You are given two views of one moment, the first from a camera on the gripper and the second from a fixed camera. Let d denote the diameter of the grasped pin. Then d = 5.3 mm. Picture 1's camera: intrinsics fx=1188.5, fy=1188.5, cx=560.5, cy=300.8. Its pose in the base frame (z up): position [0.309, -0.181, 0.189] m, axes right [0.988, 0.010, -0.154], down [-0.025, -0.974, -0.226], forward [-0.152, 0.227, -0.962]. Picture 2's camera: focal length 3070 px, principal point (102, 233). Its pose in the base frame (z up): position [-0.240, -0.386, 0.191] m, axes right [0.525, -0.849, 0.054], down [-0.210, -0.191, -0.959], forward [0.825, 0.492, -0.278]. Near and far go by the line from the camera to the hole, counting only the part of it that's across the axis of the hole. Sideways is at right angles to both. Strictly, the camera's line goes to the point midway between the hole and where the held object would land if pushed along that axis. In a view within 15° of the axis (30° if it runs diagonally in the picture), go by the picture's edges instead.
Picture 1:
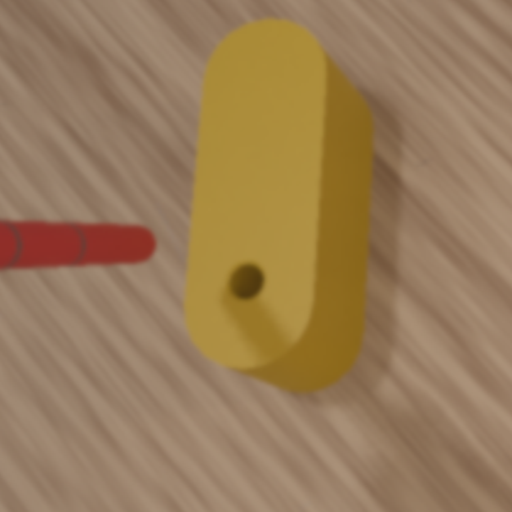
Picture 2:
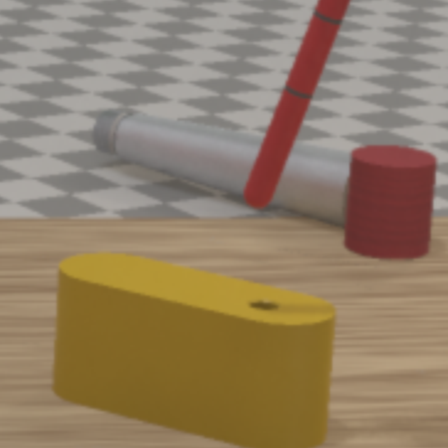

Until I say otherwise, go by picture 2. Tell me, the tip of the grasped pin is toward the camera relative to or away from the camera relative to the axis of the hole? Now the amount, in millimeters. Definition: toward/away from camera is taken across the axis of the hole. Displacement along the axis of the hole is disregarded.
Toward, 5.1 mm

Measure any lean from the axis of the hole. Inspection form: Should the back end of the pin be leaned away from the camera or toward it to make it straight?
The back end should be leaned 3° away from the camera.

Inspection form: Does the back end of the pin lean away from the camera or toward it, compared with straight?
The back end leans 3° toward the camera.

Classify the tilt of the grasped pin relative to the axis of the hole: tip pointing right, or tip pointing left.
Left

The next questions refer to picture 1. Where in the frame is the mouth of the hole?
(245, 280)

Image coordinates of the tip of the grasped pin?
(143, 244)

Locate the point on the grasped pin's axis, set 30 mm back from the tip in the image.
(31, 244)

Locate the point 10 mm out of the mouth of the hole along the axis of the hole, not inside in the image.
(216, 263)

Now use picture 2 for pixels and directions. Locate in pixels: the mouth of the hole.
(263, 304)

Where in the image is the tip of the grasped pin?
(253, 206)

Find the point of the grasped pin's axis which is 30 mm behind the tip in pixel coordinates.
(312, 55)

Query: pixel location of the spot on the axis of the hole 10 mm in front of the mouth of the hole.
(267, 251)

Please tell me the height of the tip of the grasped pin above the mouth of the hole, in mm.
19.8 mm

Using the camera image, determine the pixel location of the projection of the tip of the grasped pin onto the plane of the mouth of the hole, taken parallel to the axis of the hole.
(245, 311)

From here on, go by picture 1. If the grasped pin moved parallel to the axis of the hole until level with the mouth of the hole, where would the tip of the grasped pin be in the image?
(208, 279)
